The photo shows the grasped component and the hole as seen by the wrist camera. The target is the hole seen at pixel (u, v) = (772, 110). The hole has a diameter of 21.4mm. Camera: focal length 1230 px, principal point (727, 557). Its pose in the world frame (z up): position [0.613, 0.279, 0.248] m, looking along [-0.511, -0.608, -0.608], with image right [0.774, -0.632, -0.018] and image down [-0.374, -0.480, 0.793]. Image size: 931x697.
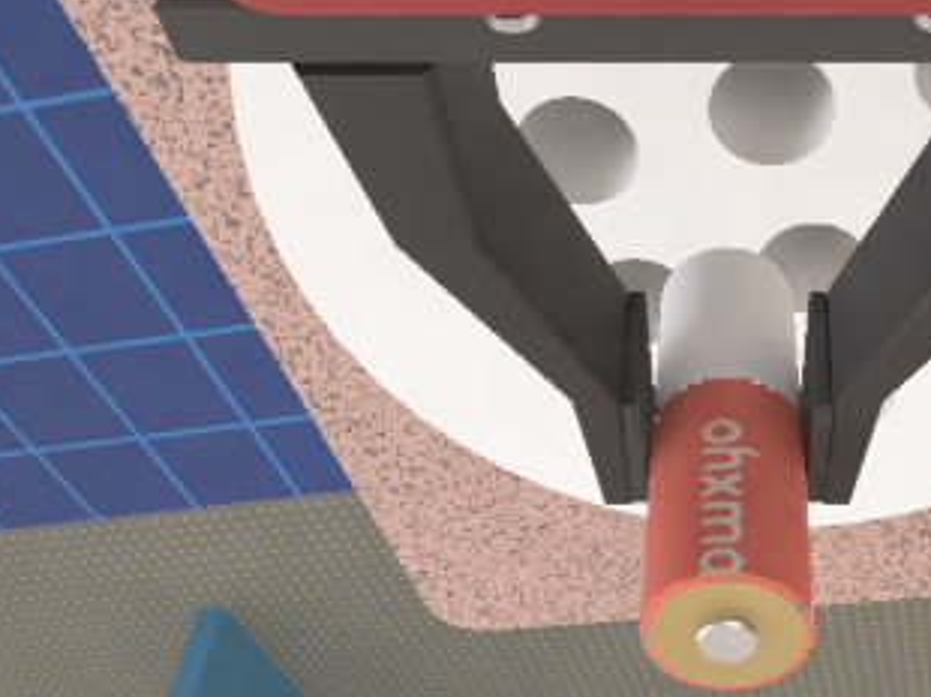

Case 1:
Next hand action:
Swing the grasped component's rear end 7° further from the camera, pivoting on its tip. Move the grasped component 7 mm to the right and 13 mm nearer to the camera. Then push it straight in.
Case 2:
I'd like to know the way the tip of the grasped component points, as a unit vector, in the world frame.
[-0.10, -0.09, -0.99]
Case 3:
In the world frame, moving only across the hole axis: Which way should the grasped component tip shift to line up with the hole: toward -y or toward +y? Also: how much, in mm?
+y, 6 mm
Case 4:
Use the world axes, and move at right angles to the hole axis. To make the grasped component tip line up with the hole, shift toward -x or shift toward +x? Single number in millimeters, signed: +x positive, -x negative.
14
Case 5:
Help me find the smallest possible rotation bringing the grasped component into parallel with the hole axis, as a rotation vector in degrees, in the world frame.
[5, -6, 0]
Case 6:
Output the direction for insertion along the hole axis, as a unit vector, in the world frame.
[0.00, 0.00, -1.00]
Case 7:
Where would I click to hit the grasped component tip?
(727, 304)
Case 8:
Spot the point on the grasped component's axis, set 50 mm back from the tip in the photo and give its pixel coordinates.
(727, 520)
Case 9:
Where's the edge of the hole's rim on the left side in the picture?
(707, 110)
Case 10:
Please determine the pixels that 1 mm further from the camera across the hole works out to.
5.4
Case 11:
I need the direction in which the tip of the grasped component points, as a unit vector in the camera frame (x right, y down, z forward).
[0.00, -0.71, 0.71]
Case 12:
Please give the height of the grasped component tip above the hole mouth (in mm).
33 mm
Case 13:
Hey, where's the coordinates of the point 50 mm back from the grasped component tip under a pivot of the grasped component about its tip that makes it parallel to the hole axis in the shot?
(720, 553)
